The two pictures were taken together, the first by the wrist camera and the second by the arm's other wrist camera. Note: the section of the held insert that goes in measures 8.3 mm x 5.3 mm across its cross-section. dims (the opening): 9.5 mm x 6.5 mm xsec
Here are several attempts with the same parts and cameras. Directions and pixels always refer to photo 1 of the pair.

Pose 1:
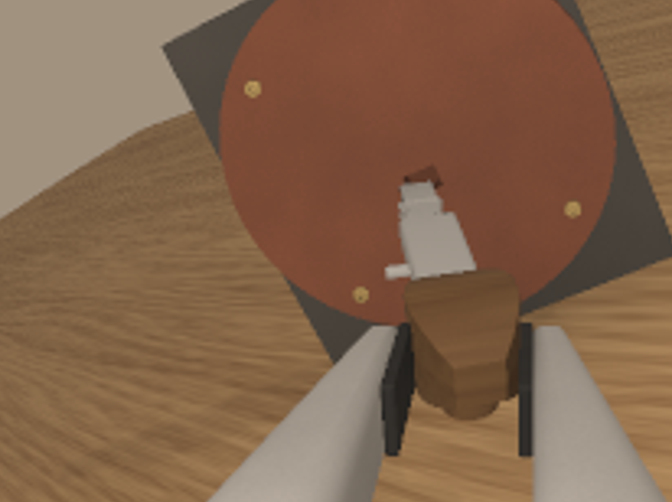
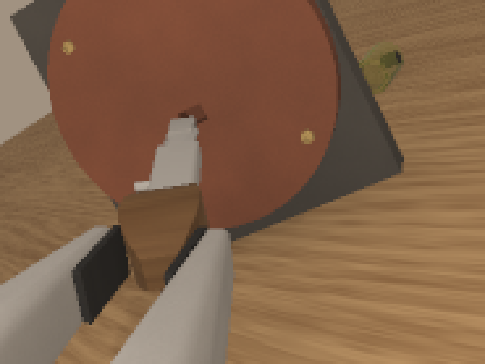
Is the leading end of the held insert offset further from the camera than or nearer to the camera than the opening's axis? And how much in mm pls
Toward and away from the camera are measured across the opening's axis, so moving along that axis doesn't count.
1 mm further
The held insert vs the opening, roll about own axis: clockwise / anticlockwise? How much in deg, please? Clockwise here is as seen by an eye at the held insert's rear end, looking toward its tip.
21° clockwise
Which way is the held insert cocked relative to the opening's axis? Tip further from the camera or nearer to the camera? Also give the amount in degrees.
2° nearer
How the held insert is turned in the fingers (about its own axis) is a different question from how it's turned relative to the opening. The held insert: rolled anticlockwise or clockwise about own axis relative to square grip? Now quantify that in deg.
2° anticlockwise
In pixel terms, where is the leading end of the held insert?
(416, 192)
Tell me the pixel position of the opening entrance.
(422, 181)
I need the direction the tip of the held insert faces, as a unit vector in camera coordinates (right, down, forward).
[-0.24, -0.47, 0.85]

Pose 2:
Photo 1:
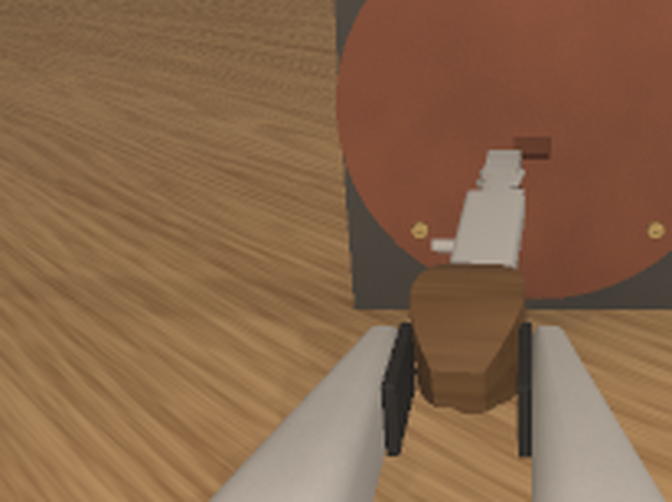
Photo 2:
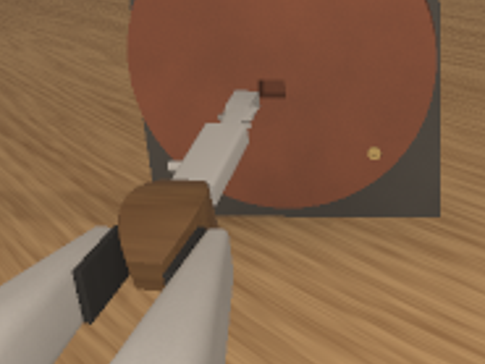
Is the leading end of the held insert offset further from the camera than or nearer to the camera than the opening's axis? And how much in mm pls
1 mm further
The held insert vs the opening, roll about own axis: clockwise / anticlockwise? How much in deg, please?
0°
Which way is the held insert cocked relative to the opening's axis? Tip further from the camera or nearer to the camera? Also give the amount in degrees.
13° nearer
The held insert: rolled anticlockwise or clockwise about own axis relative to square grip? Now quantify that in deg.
1° anticlockwise
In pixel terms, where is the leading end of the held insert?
(505, 158)
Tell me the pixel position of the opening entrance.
(531, 148)
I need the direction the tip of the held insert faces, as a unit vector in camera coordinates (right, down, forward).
[0.08, -0.58, 0.81]

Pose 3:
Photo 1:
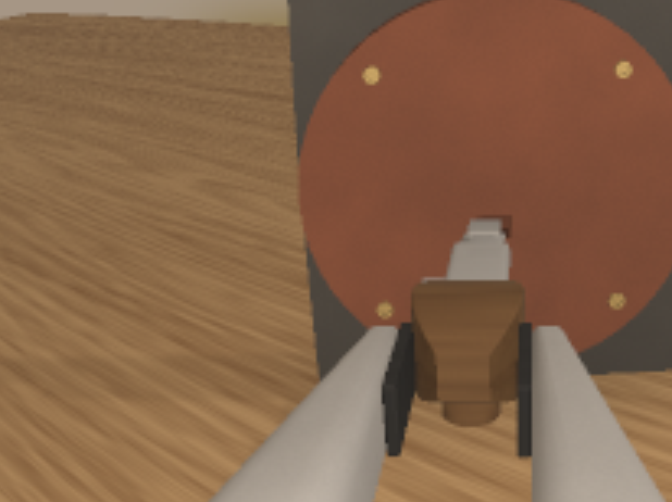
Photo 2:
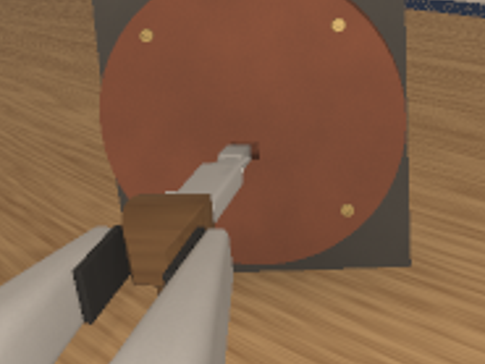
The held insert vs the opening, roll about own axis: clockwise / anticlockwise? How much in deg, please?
0°
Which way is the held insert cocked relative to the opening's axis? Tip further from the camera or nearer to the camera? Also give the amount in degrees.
2° further
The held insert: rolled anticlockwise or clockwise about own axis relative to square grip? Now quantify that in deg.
0°
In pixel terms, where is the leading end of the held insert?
(485, 228)
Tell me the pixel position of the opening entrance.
(493, 226)
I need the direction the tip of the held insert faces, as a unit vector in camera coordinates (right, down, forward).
[0.00, -0.35, 0.94]

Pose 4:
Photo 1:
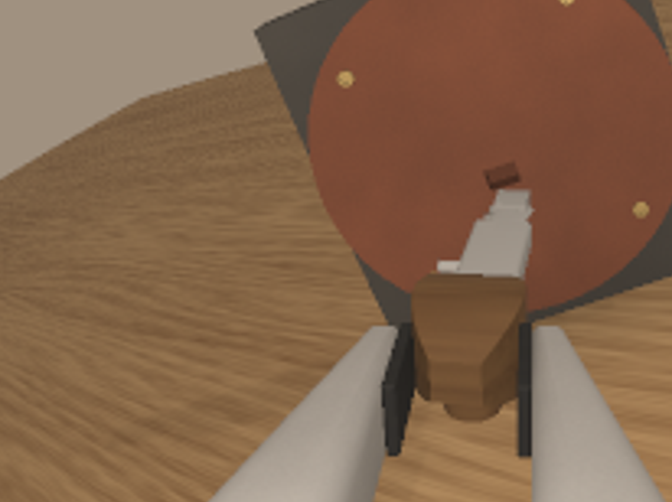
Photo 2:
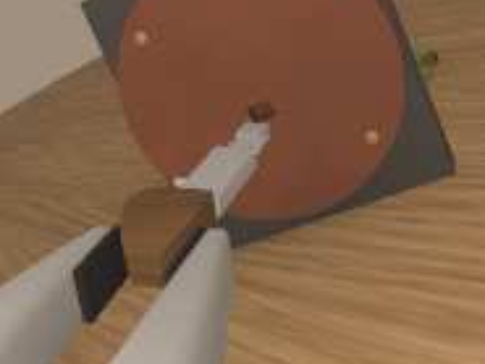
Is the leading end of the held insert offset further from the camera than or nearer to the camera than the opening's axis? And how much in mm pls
1 mm nearer
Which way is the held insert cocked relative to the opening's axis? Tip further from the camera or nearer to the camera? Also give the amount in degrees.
3° nearer
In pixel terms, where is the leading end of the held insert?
(514, 199)
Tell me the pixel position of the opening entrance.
(502, 176)
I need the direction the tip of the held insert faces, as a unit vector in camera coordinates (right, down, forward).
[0.11, -0.45, 0.89]
